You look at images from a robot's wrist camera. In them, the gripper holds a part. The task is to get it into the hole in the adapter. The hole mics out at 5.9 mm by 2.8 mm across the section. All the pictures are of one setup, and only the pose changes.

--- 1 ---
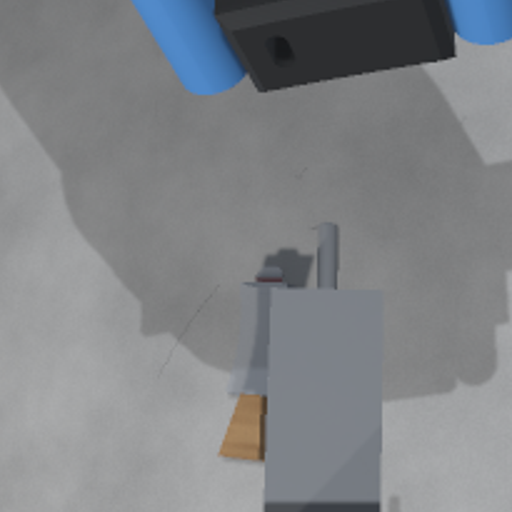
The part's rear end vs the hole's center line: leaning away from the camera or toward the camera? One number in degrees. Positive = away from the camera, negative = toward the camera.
9.2
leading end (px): (328, 231)
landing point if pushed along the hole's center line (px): (326, 67)
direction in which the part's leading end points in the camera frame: [0.03, -0.99, 0.16]

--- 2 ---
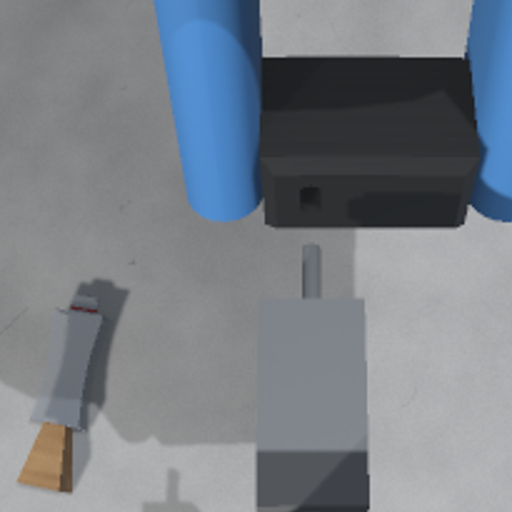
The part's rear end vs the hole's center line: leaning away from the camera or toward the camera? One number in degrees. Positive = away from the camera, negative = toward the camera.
0.0
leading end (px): (311, 254)
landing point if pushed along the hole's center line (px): (310, 200)
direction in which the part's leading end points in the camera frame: [0.01, -0.95, 0.30]

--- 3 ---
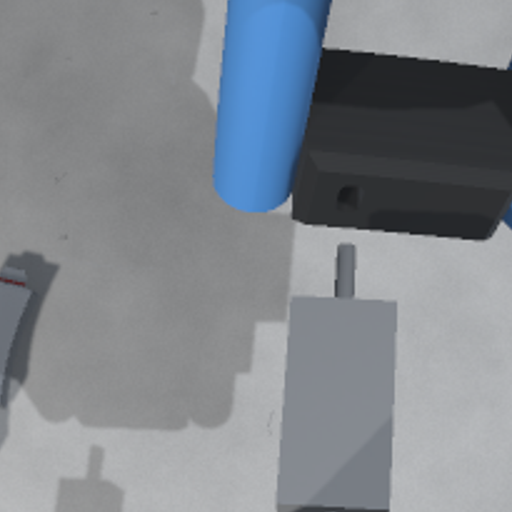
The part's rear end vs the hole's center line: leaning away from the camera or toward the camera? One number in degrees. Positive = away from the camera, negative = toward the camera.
-0.2
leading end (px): (346, 253)
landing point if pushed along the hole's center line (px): (346, 213)
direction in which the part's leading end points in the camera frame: [0.07, -0.95, 0.29]

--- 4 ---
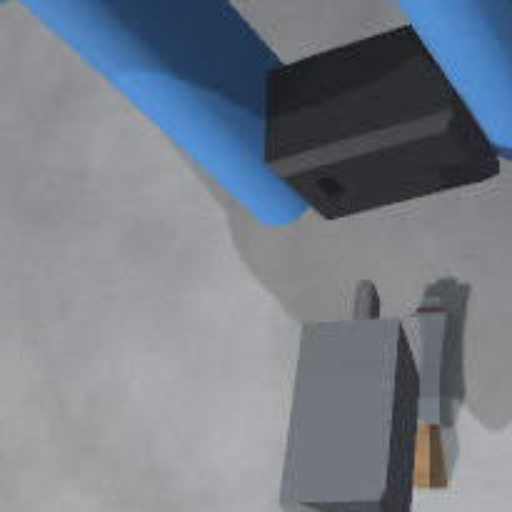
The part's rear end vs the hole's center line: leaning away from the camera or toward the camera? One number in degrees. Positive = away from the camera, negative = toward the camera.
-10.7
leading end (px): (368, 292)
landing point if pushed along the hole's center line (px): (366, 201)
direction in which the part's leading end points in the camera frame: [0.12, -0.88, 0.46]

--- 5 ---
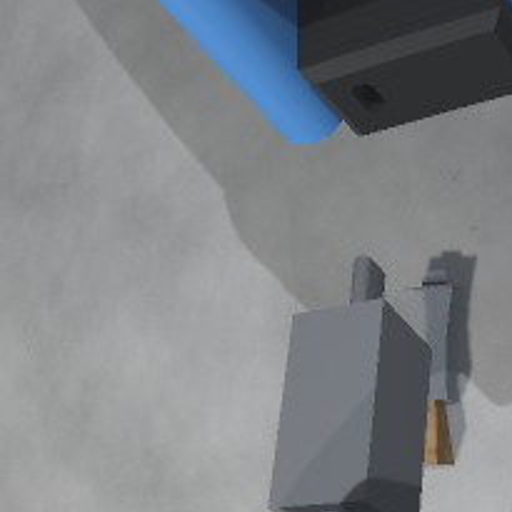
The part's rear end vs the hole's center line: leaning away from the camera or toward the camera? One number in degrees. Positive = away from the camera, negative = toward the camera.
-3.4
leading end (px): (370, 266)
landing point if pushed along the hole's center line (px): (365, 139)
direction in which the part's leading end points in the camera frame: [0.12, -0.93, 0.35]
